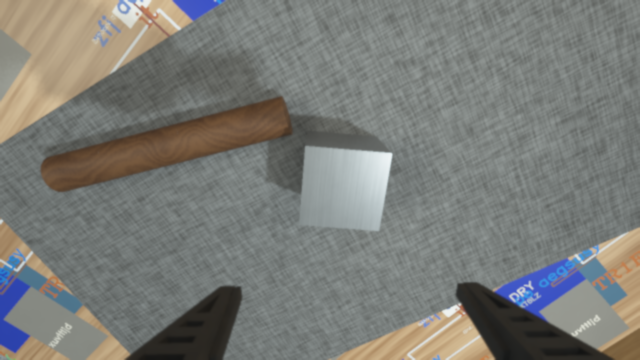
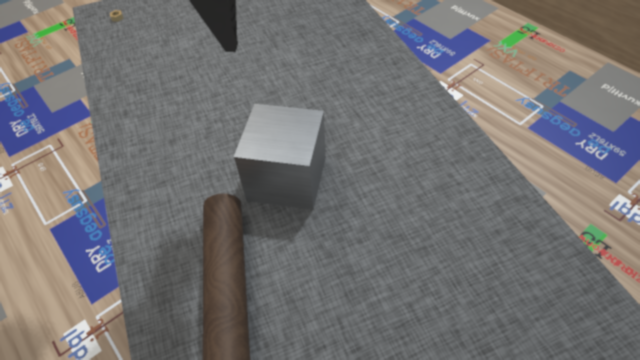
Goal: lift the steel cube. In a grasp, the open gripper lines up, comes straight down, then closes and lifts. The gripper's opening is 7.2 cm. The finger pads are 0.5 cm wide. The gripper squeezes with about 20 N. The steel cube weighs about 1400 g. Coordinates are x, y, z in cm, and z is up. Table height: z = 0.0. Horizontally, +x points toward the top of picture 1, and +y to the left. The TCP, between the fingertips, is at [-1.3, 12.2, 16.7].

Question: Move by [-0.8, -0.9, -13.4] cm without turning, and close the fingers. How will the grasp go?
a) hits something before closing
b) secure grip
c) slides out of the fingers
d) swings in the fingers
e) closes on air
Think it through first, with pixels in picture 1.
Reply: Open fingertips: [294, 182] and [392, 181]
Their height above the table: 3.3 cm
Way in: clear.
The fingers overlap it by 2.3 cm from their tips.
Width at the pads: 5.6 cm
Once gripped, the pads press on it about 5° from head-on.
Weight: about 1400 g
Center of mass: [340, 177], 0.2 cm horizontally from the middle of where it's gripped
The pads can hold that.
Answer: b

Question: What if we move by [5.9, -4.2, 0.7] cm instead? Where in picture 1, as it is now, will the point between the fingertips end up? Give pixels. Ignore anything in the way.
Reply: [520, 116]

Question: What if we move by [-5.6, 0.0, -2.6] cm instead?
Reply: [340, 355]

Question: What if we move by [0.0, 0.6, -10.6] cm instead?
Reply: [324, 184]

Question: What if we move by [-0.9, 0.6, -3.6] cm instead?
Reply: [327, 256]

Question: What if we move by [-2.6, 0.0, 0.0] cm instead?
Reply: [347, 350]

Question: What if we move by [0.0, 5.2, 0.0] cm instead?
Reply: [194, 291]

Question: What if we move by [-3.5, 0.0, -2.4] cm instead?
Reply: [341, 321]
